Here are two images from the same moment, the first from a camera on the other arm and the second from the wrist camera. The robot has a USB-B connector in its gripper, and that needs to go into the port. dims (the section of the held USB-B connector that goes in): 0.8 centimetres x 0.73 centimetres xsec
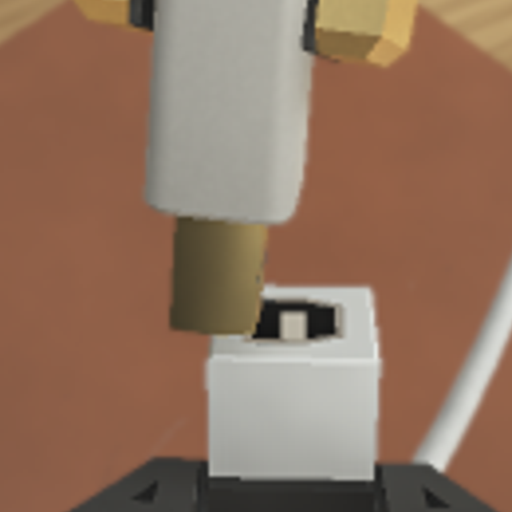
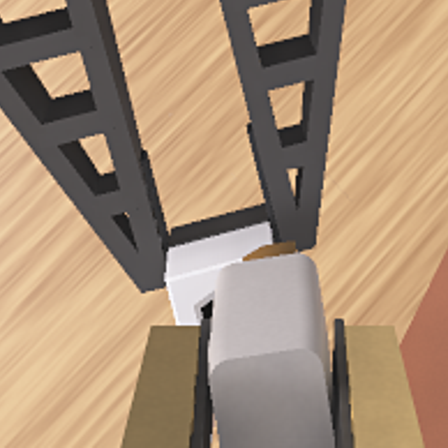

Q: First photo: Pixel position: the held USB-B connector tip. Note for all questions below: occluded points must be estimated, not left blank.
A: (217, 317)
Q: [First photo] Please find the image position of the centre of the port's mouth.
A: (293, 320)
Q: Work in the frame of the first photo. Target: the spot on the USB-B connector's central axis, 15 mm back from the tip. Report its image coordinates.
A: (227, 162)
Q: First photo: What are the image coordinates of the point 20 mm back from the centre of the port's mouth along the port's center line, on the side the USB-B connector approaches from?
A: (298, 122)
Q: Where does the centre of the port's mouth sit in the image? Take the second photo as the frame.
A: (233, 321)
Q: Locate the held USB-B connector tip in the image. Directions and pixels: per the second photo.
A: (272, 273)
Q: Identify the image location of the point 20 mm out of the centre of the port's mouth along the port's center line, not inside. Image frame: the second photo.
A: (236, 386)
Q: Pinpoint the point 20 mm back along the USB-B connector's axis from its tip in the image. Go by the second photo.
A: (272, 337)
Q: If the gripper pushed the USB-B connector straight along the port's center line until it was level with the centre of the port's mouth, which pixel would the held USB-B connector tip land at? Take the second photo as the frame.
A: (271, 265)
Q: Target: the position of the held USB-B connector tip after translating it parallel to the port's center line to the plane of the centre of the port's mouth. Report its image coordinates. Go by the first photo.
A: (217, 347)
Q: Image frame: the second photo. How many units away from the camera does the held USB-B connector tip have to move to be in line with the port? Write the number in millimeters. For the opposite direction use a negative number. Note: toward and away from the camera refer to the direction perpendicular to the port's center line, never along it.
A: +7.1
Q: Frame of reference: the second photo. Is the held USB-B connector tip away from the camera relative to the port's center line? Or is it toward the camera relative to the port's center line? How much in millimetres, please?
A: 7.1 mm toward
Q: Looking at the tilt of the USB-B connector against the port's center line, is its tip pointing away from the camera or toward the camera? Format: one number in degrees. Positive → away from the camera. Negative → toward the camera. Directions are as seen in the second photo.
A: -1
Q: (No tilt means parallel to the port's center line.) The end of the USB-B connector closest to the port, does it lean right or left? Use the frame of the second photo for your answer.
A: It leans right.
